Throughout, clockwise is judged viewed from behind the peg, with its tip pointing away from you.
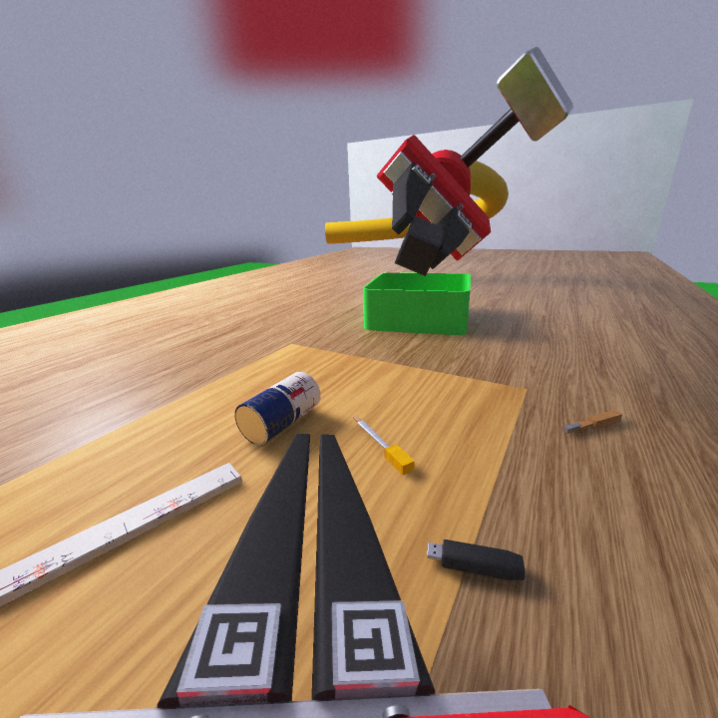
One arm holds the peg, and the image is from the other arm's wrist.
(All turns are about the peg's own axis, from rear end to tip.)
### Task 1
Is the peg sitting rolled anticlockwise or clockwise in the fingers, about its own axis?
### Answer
Clockwise

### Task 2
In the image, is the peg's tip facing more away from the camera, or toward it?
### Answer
Toward
